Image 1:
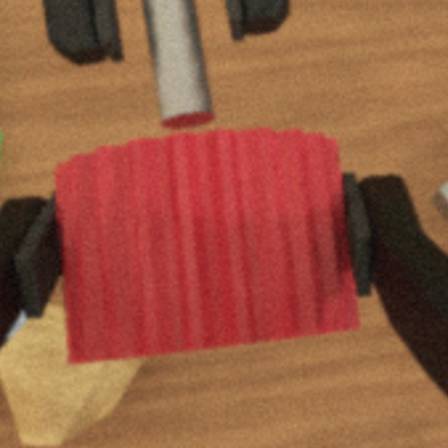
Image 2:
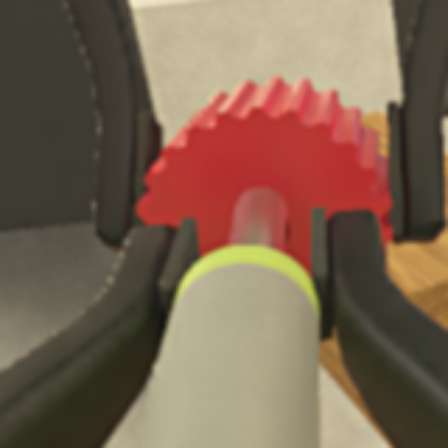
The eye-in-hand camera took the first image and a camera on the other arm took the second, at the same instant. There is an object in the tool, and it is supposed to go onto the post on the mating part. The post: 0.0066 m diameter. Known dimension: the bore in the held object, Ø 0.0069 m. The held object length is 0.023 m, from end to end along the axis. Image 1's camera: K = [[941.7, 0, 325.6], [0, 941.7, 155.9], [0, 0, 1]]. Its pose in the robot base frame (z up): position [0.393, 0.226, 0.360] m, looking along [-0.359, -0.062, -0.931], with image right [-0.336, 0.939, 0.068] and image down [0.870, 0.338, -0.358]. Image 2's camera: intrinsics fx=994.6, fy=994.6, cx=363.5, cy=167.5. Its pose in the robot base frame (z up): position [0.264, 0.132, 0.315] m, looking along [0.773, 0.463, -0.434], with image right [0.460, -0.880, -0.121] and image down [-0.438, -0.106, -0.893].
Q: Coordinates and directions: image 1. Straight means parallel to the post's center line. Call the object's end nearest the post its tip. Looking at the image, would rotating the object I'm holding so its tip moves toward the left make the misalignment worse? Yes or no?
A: No
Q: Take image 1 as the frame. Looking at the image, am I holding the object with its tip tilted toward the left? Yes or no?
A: No
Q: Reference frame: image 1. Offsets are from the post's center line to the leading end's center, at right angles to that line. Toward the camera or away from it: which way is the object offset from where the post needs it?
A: Away
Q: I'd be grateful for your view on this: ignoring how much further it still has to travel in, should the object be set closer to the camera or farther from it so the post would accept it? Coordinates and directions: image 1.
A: closer
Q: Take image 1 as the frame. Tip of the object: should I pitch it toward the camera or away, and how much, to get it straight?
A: Away, 4°
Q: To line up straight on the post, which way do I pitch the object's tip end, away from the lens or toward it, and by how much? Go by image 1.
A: Away from the lens, 4°
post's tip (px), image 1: (188, 120)
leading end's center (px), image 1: (199, 160)
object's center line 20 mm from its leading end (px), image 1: (215, 324)
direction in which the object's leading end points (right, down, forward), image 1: [-0.12, -0.98, 0.17]
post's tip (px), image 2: (261, 211)
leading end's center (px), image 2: (264, 231)
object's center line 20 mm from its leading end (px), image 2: (279, 188)
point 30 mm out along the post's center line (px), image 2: (270, 142)
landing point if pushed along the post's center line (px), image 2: (262, 242)
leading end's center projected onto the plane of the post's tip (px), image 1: (194, 130)
